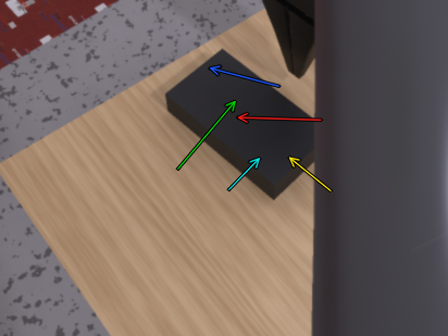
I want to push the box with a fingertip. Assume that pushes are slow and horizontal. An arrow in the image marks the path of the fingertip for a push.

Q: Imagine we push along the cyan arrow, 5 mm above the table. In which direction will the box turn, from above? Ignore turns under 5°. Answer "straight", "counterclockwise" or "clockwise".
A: counterclockwise
